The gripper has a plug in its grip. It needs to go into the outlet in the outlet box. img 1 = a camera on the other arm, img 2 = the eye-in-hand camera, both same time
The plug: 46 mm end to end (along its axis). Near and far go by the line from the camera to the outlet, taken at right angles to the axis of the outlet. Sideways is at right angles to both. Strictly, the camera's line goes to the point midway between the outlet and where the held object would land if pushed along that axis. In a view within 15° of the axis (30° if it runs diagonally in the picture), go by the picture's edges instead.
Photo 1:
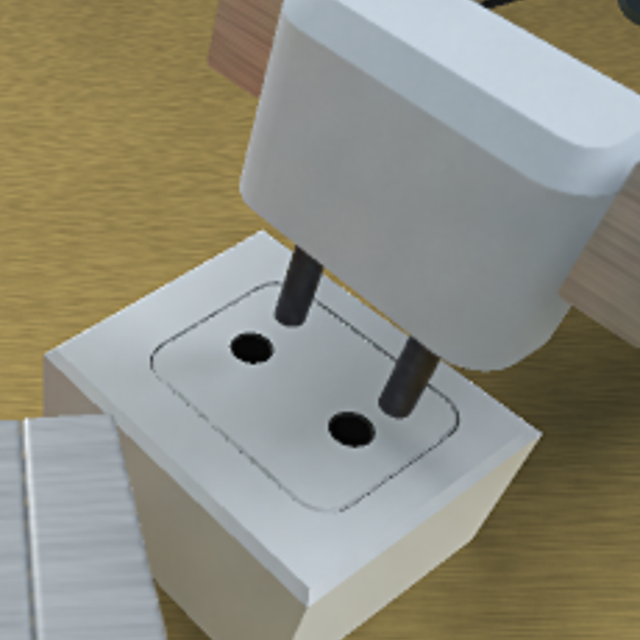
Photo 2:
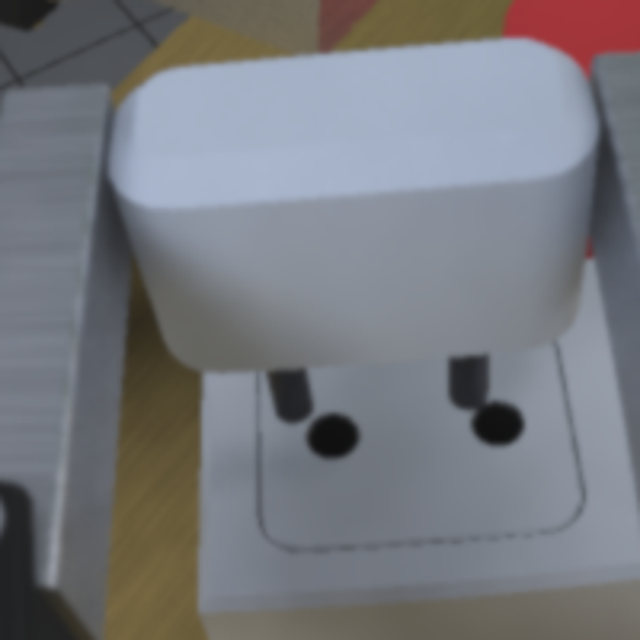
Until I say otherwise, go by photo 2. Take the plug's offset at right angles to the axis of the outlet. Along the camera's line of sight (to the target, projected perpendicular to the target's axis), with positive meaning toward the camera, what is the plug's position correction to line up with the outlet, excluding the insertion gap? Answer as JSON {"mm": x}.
{"mm": -1}
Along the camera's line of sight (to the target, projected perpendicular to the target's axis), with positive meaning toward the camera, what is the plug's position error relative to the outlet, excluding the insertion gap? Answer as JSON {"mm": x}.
{"mm": 1}
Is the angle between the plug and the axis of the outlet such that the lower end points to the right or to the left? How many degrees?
2.1 deg right
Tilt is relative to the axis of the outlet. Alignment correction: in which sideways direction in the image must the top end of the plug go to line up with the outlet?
Right
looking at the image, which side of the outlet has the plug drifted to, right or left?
left
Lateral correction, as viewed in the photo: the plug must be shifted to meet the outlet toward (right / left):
Right
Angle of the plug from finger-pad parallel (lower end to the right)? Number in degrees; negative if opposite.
+2.2
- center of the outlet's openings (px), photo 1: (300, 387)
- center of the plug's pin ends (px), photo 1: (339, 361)
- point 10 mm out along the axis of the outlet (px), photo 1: (316, 337)
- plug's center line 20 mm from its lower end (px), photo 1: (387, 248)
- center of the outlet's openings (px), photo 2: (415, 430)
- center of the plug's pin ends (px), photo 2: (381, 403)
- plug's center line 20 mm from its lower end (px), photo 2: (369, 293)
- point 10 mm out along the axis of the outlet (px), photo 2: (415, 383)
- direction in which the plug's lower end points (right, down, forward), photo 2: [0.12, 0.70, 0.71]
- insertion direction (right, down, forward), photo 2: [0.08, 0.70, 0.71]
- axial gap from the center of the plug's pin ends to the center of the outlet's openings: 8 mm
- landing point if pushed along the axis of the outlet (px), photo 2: (382, 440)
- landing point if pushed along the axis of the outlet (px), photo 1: (325, 400)
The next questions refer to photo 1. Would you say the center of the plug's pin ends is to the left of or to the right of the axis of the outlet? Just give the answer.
right
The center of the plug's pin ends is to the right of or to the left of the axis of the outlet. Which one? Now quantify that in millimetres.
4 mm right
